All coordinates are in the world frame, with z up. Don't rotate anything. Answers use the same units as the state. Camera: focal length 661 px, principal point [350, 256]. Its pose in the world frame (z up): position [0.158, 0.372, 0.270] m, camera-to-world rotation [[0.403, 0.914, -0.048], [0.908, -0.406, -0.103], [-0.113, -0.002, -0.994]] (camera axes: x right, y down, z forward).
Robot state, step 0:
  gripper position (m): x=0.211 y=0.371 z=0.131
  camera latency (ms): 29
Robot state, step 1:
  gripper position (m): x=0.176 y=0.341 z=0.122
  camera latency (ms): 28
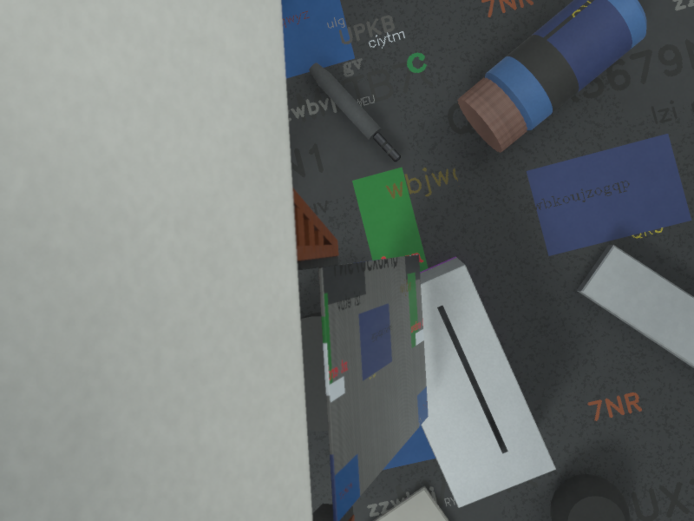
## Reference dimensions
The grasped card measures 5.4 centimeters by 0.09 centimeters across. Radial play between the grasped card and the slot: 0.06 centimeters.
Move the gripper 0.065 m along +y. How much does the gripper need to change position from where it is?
x=0.000 y=0.065 z=0.000
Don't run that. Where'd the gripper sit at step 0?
x=0.211 y=0.371 z=0.131
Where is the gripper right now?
x=0.176 y=0.341 z=0.122
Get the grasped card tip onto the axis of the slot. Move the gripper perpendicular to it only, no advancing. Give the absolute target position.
x=0.198 y=0.350 z=0.120
